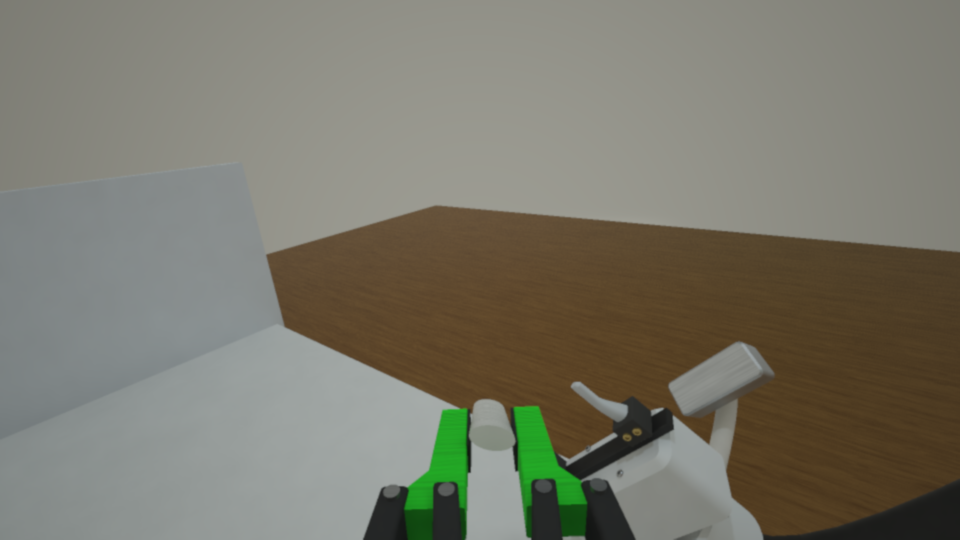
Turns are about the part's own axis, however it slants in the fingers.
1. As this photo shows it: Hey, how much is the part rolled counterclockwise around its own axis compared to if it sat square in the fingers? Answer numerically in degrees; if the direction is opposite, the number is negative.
-10.0

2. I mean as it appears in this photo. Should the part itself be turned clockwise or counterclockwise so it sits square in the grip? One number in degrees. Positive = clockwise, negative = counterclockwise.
-10.0

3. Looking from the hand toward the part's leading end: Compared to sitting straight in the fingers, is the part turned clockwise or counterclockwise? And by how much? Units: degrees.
10.0 deg clockwise

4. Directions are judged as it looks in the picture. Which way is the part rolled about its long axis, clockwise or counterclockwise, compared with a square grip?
clockwise
